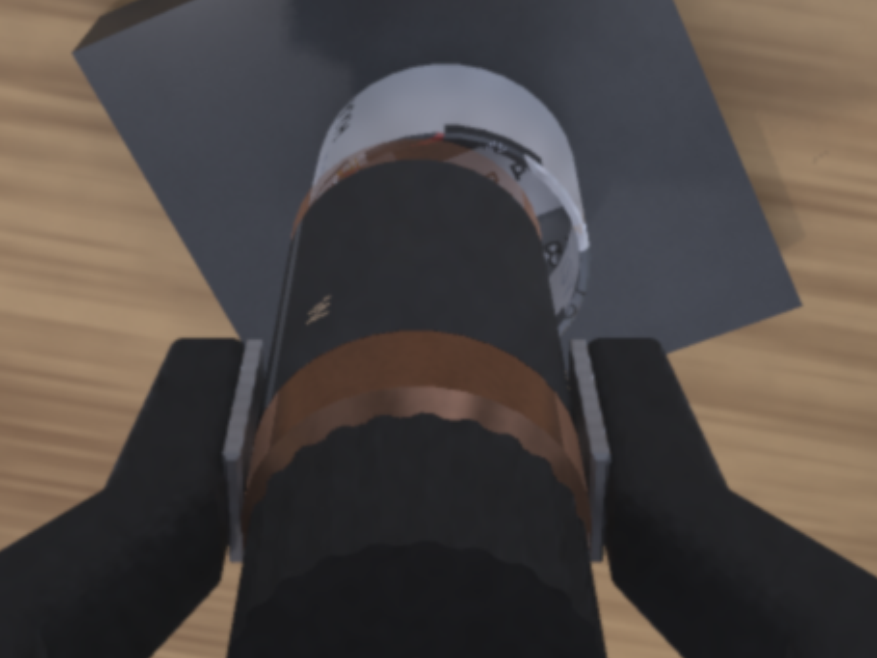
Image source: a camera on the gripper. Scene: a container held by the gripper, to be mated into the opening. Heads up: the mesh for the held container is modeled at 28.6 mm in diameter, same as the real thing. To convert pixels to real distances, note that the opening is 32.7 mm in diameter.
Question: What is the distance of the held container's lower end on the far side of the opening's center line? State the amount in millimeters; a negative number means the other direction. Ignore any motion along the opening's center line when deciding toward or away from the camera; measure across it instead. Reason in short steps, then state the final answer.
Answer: Leading end at (416, 240), opening at (444, 265)
Gap along the axis ≈ 3.6 mm
Pushed straight in, it lands at (417, 223)
Its miss has a component of 40.5 px closer to the camera
Scale that way ≈ 7.29 px/mm
Offset = 40.5 / 7.29 = 5.6 mm
So: -5.6
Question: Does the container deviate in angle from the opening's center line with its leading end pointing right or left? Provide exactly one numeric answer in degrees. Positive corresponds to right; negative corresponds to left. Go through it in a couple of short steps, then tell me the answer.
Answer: Leading end at (416, 240)
50 mm back along its center line: (416, 620)
If it were straight, that would be at (391, 617)
The difference has a component of 24.6 px right
At about 13.4 px/mm, that's 24.6 / 13.4 = 1.8 mm
Its tail end leans asin(1.8 / 50) = 2° that way, so its leading end points left
So: -2
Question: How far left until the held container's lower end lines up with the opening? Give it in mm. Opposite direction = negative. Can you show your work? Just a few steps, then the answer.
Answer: Leading end at (416, 240), opening at (444, 265)
Gap along the axis ≈ 3.6 mm
Pushed straight in, it lands at (417, 223)
Its miss has a component of 28.4 px left
Scale that way ≈ 8.38 px/mm
Offset = 28.4 / 8.38 = 3.4 mm
So: -3.4
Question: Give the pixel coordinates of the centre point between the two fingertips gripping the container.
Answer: (416, 387)
